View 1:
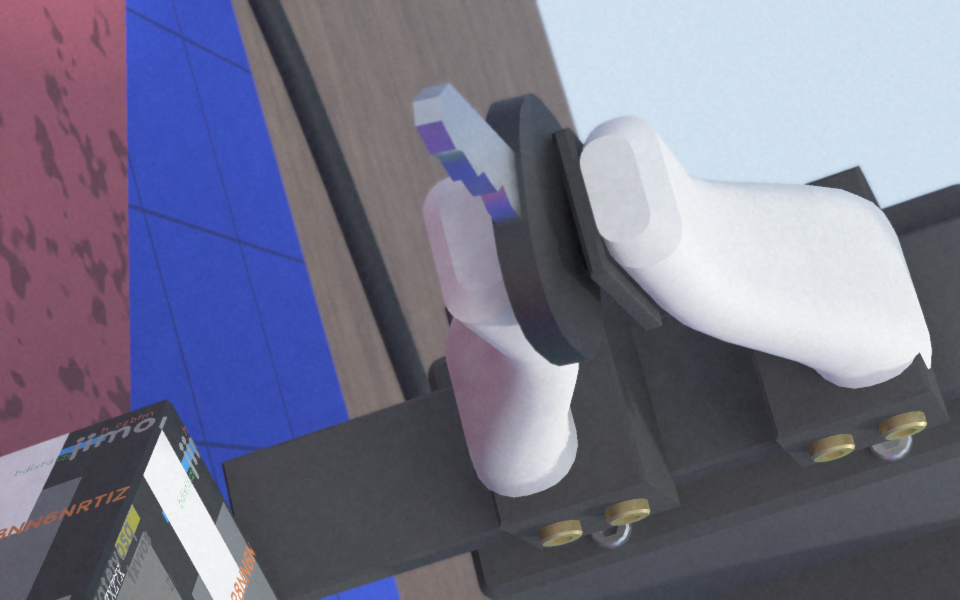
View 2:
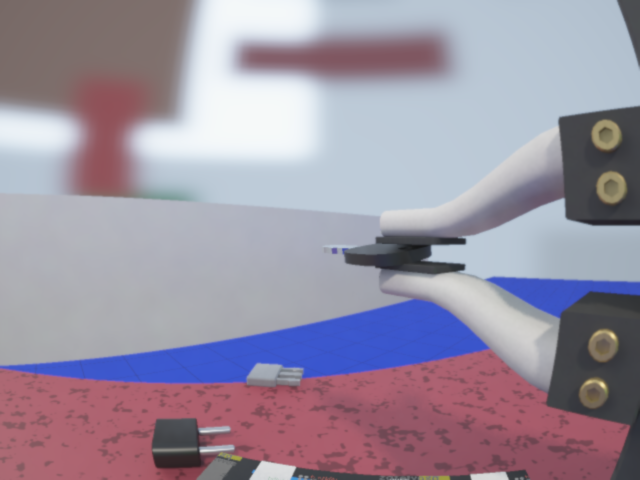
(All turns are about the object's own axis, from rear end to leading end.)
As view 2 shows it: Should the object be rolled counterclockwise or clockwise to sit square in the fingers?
Clockwise
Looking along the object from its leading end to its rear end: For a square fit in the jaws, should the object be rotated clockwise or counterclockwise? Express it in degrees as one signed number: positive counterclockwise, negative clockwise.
+8
